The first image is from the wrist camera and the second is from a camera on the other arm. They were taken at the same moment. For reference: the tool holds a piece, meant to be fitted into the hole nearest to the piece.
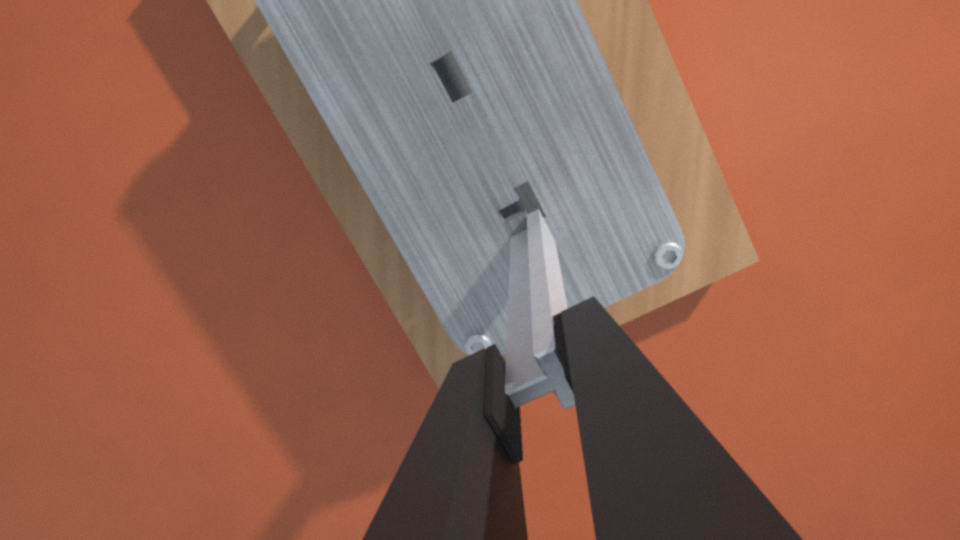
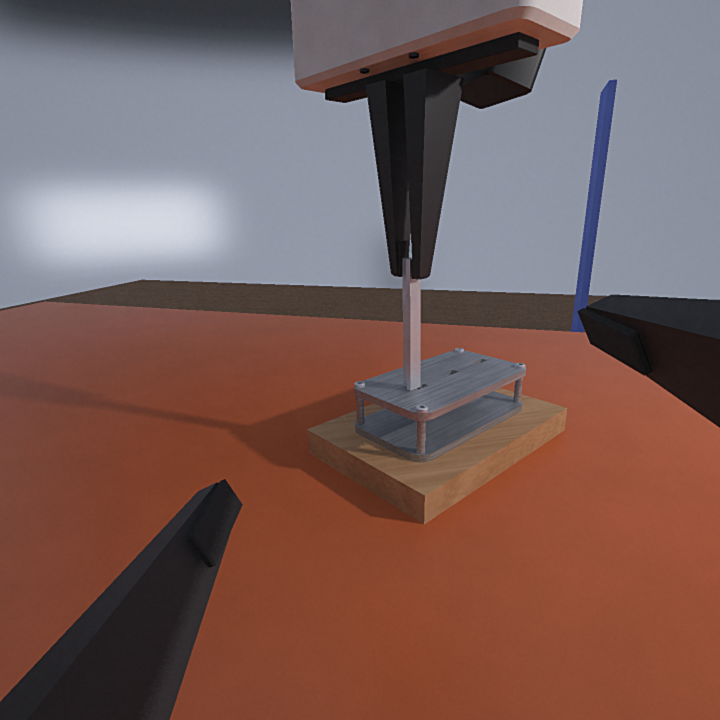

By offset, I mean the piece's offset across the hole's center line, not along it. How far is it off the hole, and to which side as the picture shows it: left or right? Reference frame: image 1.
2.8 mm to the right
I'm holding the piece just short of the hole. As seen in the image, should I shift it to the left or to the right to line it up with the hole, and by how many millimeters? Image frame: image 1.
To the left, 2.8 mm
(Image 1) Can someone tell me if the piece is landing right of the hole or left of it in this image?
It's landing right of it.
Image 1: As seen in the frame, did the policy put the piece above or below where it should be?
Below
